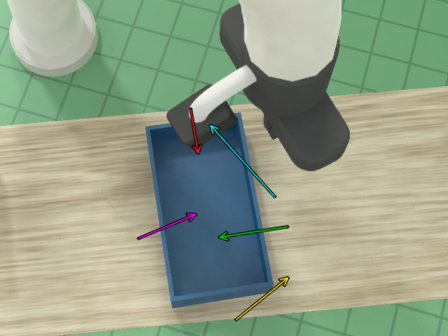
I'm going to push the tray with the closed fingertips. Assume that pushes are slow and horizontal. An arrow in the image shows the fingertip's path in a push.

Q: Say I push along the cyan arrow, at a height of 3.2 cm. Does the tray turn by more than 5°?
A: Yes.
